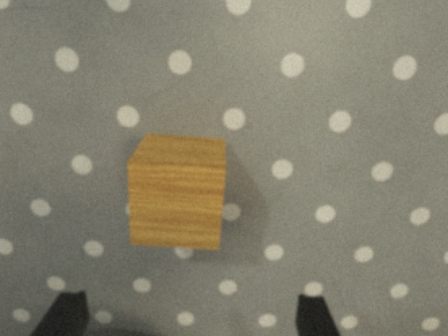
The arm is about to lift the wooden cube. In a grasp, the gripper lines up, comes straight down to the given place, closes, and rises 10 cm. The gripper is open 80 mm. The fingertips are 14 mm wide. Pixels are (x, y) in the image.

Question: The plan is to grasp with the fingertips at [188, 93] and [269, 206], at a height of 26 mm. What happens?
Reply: A finger catches its edge, and pushes it aside.
